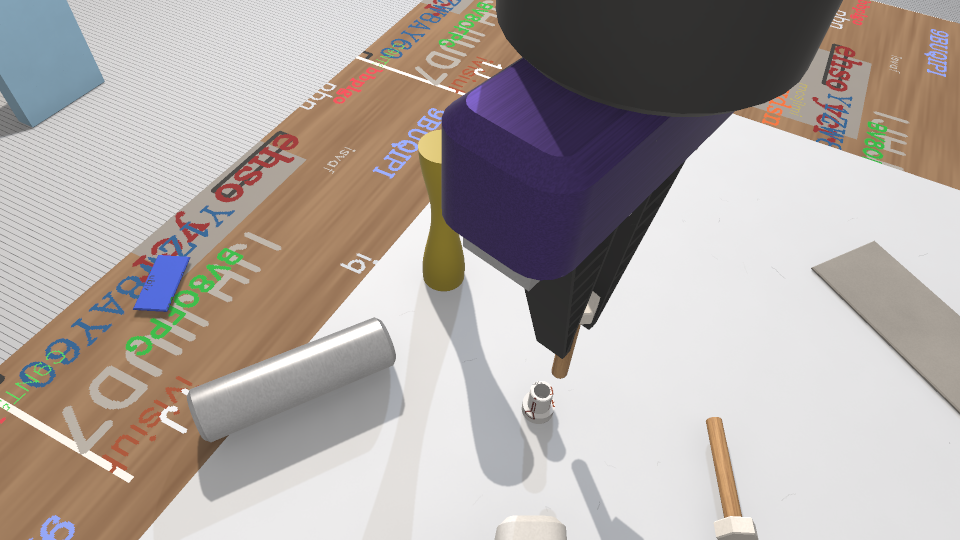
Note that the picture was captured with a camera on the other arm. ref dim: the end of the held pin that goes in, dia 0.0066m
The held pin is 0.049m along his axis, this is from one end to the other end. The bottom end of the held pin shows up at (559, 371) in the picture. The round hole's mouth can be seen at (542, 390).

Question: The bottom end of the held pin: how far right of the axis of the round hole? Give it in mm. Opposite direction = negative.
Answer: 4.8

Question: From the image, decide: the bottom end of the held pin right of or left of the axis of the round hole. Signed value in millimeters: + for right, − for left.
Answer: 4.8

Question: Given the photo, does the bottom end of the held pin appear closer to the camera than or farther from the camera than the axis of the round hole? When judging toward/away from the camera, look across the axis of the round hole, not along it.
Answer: farther

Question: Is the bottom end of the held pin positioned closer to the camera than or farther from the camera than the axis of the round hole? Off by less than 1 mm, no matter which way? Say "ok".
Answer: farther

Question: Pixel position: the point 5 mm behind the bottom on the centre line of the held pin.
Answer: (561, 365)

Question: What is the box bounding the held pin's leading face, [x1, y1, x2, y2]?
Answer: [551, 364, 567, 378]

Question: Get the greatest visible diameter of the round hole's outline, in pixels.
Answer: 17 px

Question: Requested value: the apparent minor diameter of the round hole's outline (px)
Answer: 14 px

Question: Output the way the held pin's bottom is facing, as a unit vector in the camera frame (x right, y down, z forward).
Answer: [-0.05, 0.63, 0.77]

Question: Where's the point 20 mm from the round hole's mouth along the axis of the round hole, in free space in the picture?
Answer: (548, 365)

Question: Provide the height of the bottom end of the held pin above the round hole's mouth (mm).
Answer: 8.9 mm

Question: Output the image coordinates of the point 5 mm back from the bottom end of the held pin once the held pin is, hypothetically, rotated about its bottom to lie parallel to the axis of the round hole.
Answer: (561, 365)

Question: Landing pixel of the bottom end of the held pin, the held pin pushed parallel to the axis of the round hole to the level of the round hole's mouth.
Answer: (556, 382)
